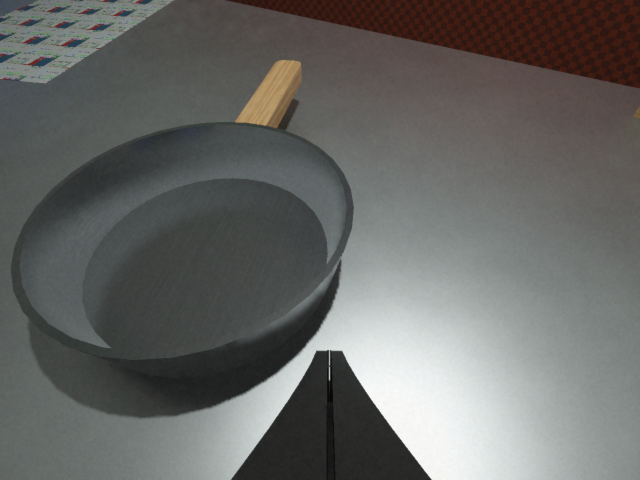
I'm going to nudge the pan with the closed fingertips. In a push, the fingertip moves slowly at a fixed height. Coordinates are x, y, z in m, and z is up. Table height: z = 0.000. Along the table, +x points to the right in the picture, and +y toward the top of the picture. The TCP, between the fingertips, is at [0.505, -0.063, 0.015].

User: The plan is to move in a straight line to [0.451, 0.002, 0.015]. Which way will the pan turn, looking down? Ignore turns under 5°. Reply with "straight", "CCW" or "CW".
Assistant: straight

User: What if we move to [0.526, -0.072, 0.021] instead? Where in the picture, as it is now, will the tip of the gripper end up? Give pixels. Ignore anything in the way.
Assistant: [384, 381]

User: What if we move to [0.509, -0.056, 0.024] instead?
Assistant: [339, 341]

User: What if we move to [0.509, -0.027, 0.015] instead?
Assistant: [337, 293]
